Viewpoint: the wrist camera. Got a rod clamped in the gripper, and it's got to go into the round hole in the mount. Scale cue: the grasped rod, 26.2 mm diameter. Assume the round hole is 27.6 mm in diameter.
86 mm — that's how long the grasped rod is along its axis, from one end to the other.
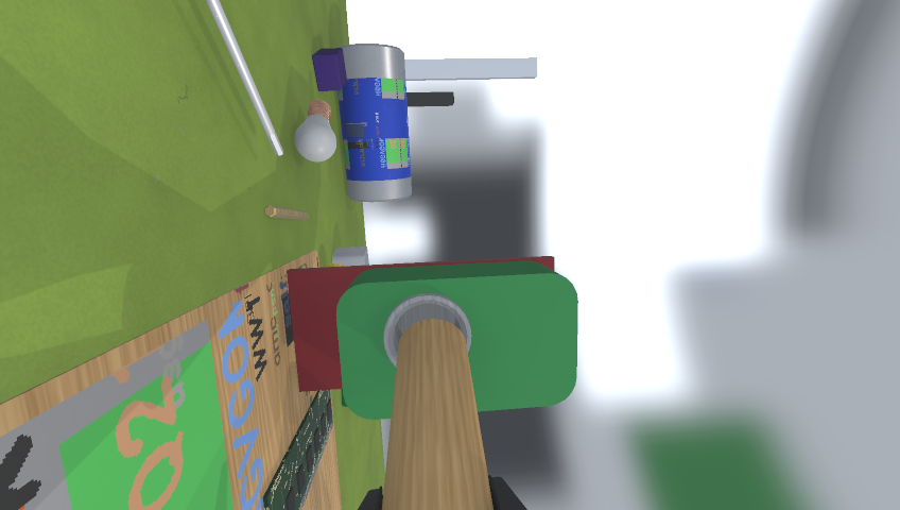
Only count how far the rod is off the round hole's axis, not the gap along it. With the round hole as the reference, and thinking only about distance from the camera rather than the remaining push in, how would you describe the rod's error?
Further from the camera than the target
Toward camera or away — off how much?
2 mm away from the camera.
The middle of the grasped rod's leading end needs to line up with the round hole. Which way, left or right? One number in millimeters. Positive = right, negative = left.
-1
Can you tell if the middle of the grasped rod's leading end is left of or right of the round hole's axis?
right
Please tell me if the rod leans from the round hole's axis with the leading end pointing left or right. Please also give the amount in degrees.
right, 2°
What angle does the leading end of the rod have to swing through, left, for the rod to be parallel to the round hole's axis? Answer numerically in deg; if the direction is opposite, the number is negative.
2
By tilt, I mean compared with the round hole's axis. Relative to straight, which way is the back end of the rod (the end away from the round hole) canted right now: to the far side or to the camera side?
Far side
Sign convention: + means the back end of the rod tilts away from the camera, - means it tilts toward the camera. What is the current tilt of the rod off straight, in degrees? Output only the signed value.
+14
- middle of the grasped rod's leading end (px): (432, 347)
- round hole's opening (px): (427, 338)
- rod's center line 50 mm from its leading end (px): (436, 463)
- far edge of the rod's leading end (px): (434, 374)
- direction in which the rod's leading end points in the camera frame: [-0.06, -0.40, 0.92]
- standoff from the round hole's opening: 5 mm
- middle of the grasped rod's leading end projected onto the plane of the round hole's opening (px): (432, 343)
